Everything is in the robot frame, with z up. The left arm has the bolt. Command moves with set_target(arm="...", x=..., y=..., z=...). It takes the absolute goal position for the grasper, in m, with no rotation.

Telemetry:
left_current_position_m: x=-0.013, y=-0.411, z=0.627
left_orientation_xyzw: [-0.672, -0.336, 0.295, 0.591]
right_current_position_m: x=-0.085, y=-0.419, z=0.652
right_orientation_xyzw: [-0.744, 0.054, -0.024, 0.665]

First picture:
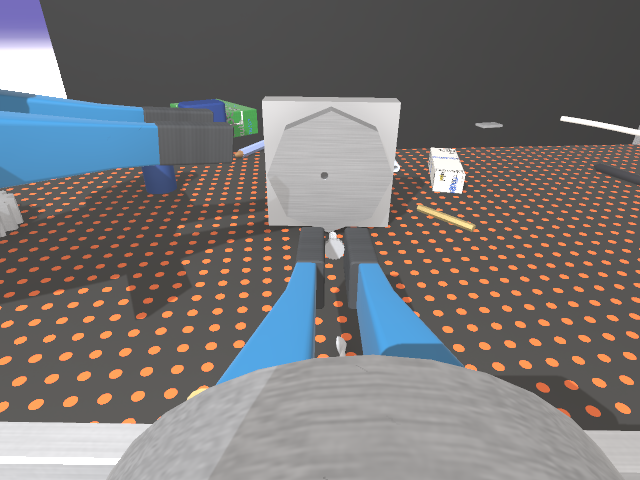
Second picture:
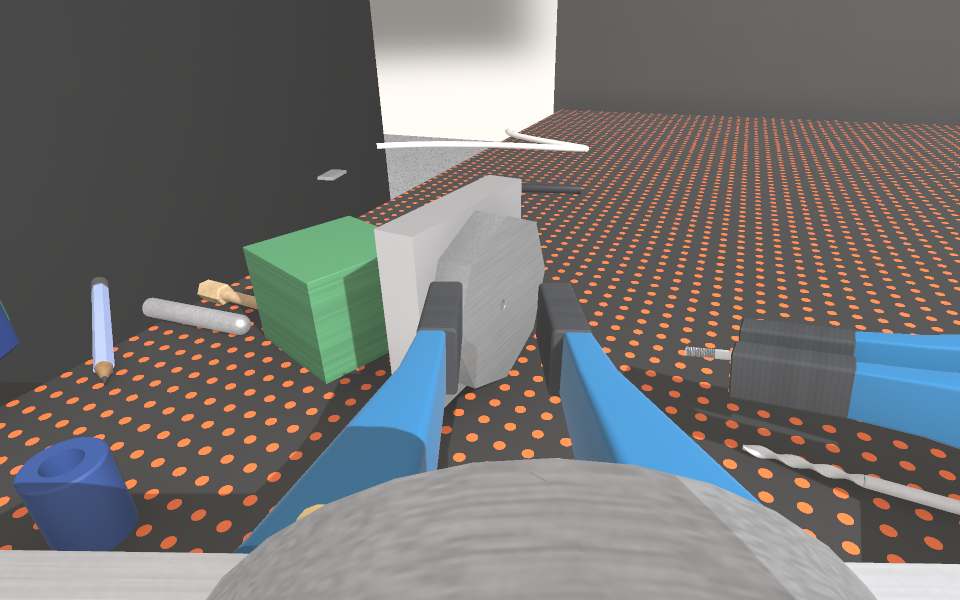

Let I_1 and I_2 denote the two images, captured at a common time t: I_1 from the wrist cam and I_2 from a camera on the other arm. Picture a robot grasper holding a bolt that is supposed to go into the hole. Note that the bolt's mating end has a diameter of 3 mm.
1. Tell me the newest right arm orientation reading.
[-0.744, 0.054, -0.024, 0.665]
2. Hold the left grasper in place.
set_target(arm="left", x=-0.013, y=-0.411, z=0.627)
